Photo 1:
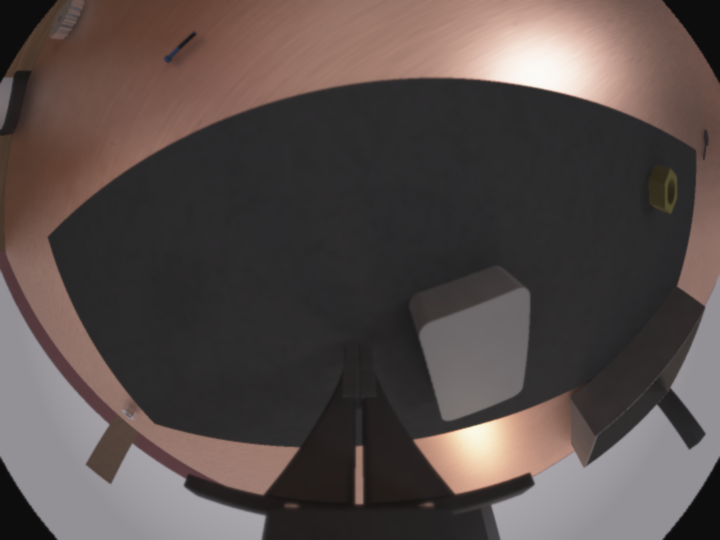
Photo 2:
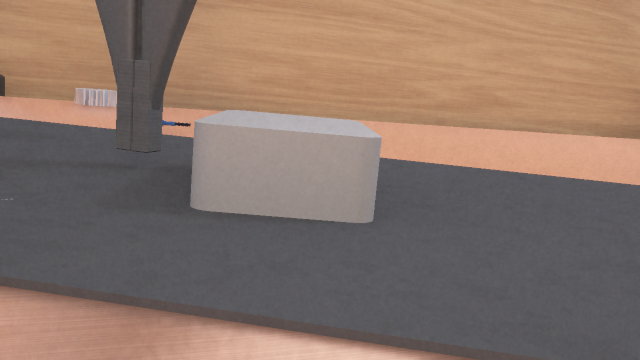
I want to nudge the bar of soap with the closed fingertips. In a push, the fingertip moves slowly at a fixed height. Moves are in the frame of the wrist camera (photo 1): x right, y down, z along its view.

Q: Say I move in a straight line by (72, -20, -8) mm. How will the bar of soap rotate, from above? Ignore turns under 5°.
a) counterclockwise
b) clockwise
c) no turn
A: b
